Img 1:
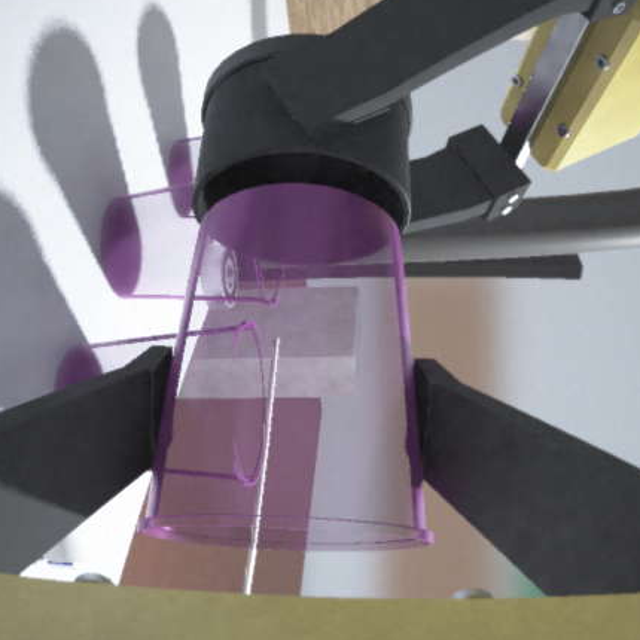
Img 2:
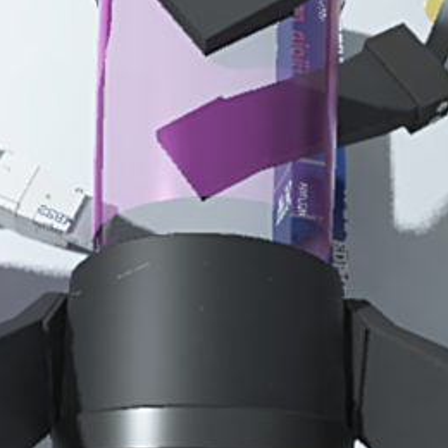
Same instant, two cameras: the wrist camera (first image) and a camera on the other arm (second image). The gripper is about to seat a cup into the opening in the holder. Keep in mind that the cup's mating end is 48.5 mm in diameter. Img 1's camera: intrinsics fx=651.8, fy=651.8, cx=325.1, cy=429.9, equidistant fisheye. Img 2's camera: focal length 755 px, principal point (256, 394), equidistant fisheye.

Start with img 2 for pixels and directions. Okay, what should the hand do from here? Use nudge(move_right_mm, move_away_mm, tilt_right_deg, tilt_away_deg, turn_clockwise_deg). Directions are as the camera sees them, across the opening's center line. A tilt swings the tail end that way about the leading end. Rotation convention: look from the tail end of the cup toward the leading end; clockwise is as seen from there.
nudge(-0.9, 0.0, 0, 0, 0)

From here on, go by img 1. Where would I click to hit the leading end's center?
(299, 241)

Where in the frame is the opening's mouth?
(300, 215)

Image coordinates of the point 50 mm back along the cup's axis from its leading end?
(289, 443)

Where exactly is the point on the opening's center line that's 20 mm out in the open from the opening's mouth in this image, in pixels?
(296, 286)

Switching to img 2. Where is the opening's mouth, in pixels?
(206, 287)

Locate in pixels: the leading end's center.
(211, 250)

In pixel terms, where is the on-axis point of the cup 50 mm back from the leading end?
(217, 55)

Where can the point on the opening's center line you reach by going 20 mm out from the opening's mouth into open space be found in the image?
(208, 198)

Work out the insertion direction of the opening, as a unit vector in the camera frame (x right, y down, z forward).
[0.00, 0.98, -0.21]

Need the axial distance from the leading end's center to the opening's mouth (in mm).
8.1 mm

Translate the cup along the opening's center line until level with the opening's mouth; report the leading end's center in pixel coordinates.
(210, 287)

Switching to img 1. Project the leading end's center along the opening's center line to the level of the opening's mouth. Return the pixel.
(300, 213)
